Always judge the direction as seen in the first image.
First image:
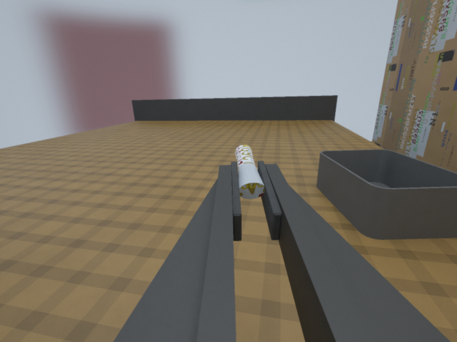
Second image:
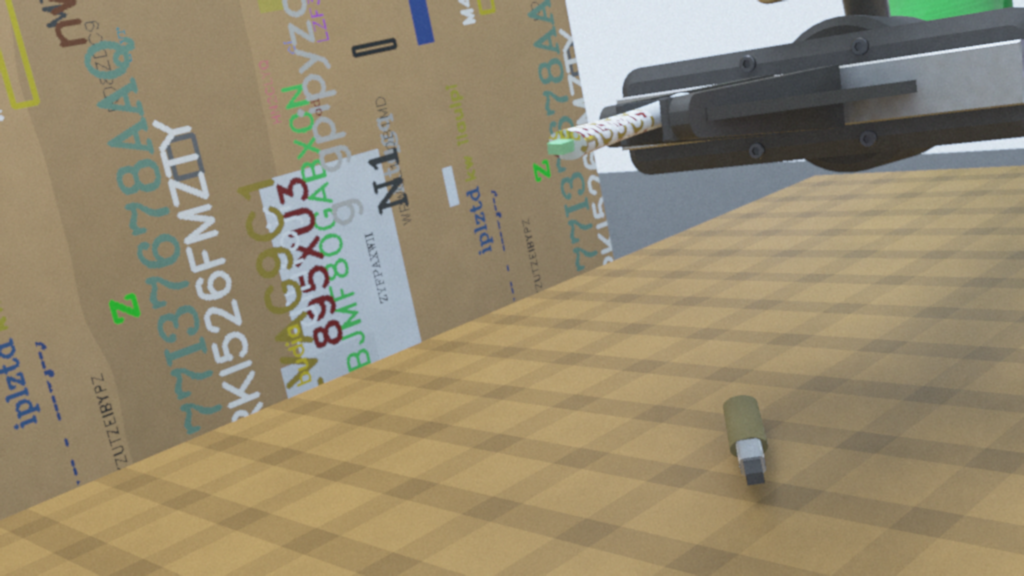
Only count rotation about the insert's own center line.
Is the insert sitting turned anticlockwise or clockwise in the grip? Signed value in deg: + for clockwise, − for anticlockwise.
-7

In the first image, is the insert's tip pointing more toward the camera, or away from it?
Away
